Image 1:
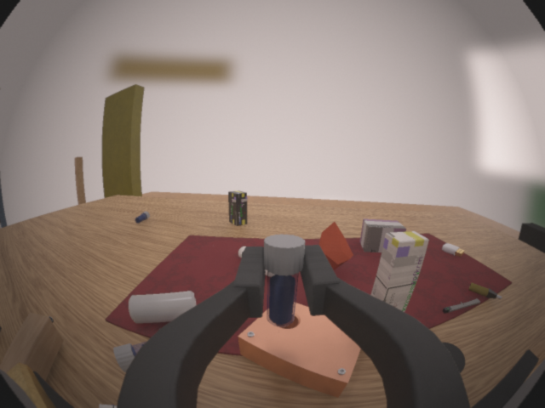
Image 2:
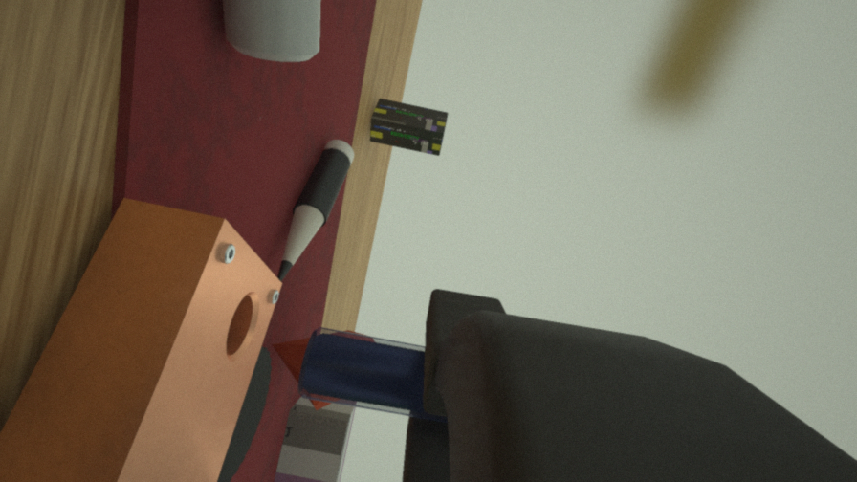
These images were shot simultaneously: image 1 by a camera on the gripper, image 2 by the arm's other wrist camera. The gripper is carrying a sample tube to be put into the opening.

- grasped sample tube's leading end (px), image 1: [280, 318]
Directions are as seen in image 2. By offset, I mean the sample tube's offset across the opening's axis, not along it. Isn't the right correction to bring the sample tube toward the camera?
No
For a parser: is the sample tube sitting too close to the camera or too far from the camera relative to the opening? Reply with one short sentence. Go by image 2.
It is too close to the camera.
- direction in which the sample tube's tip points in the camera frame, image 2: [-0.98, -0.20, -0.07]
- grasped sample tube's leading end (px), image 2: [307, 360]
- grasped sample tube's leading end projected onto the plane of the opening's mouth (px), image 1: [278, 343]
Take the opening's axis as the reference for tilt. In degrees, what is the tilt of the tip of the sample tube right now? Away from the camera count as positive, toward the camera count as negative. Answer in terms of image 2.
-3°
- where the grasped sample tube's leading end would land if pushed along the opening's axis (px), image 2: [198, 339]
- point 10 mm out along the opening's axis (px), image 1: [288, 308]
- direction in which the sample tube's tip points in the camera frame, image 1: [-0.02, 0.99, 0.14]
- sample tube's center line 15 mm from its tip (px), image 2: [381, 373]
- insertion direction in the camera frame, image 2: [-0.98, -0.20, -0.02]
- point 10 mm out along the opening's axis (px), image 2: [282, 333]
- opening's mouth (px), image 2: [243, 325]
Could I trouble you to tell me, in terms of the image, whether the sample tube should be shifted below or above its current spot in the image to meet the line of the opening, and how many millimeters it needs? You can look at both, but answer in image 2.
Above, 4.7 mm
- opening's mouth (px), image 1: [287, 319]
